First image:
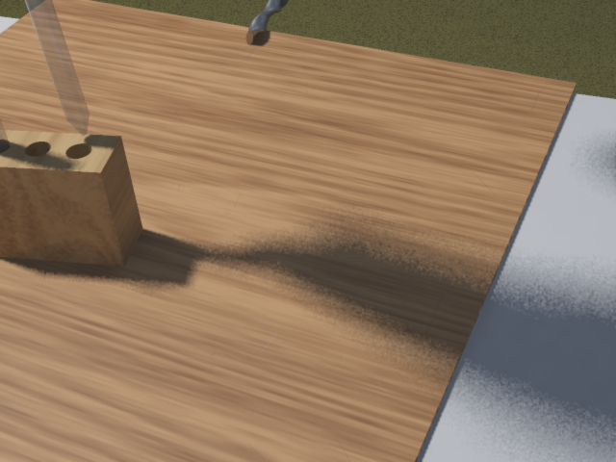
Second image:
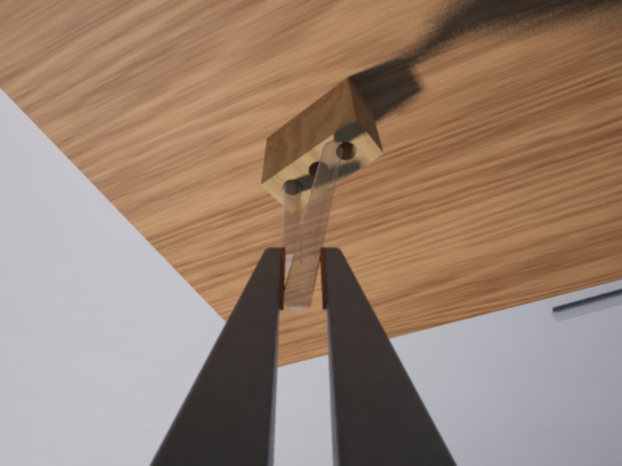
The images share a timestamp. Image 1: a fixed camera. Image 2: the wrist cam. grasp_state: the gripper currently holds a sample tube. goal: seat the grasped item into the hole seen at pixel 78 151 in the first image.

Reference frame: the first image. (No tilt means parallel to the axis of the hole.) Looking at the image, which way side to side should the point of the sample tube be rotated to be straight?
Left

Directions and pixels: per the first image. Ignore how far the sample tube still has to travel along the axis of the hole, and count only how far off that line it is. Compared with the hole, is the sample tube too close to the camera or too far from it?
Too far

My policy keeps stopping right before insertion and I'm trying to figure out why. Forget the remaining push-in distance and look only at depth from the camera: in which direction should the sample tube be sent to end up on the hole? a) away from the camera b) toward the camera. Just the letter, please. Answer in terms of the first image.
b

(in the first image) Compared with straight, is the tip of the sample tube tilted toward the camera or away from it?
The tip is tilted 10° toward the camera.

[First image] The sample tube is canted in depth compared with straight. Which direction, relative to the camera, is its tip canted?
Toward the camera

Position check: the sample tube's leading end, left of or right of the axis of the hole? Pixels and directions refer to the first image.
Right

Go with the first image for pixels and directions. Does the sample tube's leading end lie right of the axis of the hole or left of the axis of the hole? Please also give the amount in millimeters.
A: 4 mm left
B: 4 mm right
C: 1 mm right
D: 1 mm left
B
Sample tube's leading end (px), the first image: [84, 134]
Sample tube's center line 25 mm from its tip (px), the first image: [64, 77]
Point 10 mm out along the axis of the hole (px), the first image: [73, 130]
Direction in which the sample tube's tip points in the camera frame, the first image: [0.17, 0.83, 0.53]
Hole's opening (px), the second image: [346, 151]
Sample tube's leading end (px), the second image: [334, 141]
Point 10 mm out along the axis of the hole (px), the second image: [347, 162]
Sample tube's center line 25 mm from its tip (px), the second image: [328, 169]
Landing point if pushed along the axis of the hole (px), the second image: [334, 139]
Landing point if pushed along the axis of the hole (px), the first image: [85, 138]

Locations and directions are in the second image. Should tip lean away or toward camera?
toward

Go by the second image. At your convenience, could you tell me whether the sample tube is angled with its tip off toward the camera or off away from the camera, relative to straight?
Away
